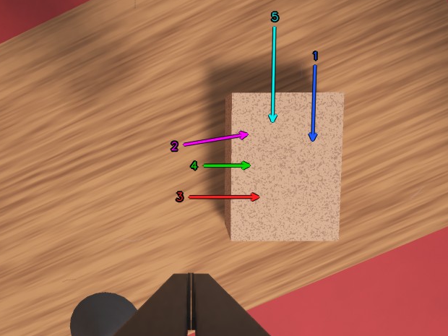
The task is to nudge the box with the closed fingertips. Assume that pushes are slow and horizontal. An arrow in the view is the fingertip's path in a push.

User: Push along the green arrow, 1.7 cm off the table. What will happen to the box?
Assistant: It slides along with almost no turn.
